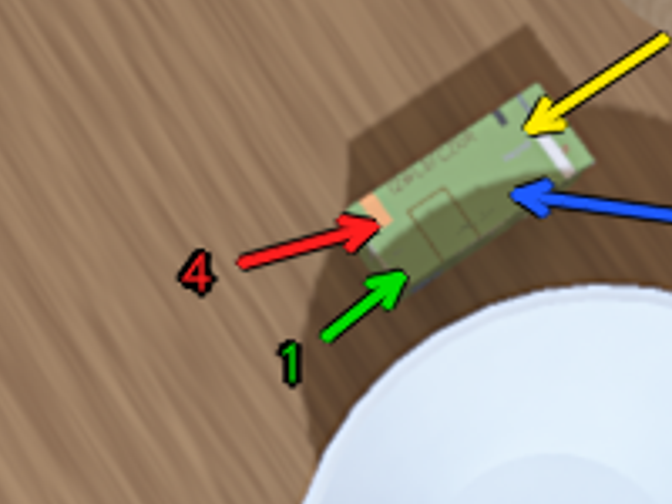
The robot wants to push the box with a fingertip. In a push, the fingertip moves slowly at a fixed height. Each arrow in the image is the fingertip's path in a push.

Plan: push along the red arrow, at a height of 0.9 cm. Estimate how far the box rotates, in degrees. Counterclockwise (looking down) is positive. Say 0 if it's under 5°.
0
